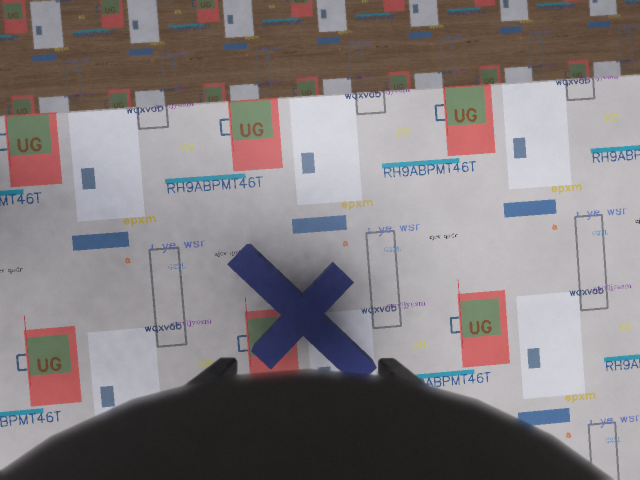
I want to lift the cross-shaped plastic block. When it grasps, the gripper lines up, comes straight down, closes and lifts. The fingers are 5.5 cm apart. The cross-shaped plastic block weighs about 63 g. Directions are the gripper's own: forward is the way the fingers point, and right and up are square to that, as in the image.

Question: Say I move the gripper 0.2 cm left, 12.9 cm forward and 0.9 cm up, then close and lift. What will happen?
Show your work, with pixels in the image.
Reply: Open fingertips: [271, 290] and [342, 290]
Their height above the table: 0.0 cm
Way in: a finger hits the cross-shaped plastic block at [268, 289].
Answer: A finger hits the cross-shaped plastic block on the way in.

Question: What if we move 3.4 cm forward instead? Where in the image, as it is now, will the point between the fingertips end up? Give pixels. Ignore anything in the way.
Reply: [308, 340]

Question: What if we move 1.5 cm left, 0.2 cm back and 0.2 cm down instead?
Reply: [268, 373]

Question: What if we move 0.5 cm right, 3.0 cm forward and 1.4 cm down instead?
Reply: [318, 371]

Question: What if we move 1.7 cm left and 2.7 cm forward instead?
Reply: [271, 344]

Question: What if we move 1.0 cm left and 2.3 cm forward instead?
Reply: [285, 347]

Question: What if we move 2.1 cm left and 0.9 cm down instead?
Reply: [252, 389]

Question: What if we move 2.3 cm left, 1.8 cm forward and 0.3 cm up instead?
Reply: [257, 344]
